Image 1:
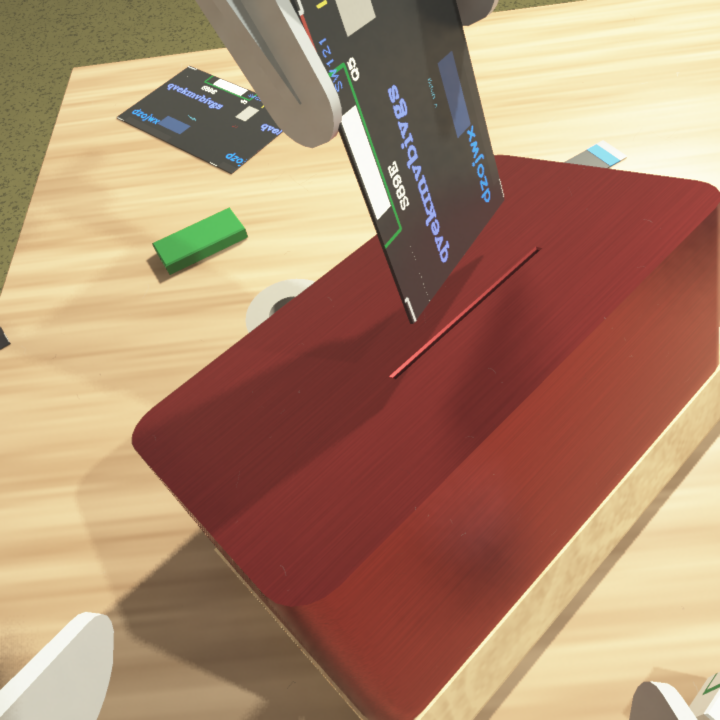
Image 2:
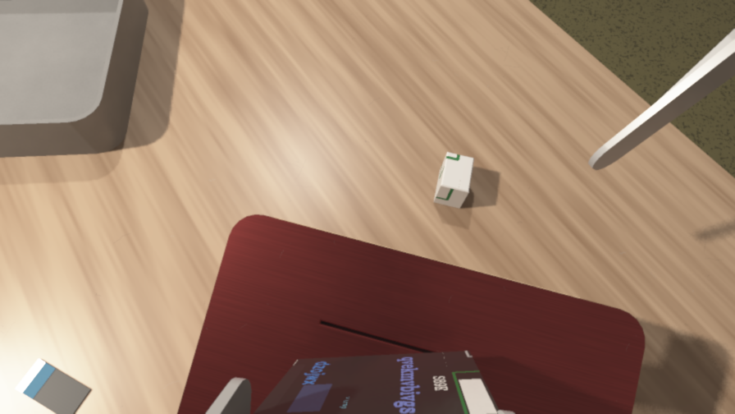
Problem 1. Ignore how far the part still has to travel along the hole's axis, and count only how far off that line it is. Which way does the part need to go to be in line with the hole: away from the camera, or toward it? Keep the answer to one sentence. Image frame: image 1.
It needs to go toward the camera.

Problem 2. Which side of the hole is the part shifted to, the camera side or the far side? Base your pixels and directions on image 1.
The far side, 4.7 mm.

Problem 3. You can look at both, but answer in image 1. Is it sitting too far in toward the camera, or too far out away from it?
Too far out away from it

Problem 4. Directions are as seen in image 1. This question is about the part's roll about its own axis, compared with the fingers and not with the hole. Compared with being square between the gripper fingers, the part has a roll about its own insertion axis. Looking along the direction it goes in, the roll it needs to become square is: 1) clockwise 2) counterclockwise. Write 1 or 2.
1

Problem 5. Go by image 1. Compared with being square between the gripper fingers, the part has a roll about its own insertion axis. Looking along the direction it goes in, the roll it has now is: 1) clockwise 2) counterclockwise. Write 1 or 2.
2

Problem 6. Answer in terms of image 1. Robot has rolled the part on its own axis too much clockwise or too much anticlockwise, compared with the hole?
anticlockwise

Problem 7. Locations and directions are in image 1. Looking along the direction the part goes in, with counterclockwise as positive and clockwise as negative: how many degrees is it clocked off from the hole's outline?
19°

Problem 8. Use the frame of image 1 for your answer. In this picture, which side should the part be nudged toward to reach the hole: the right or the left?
It should be nudged toward the left.

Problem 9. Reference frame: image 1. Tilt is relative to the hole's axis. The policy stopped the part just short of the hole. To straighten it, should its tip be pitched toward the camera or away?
Its tip should be pitched away from the camera.

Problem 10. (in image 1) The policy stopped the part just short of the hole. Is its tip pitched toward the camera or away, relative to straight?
Its tip is pitched toward the camera.
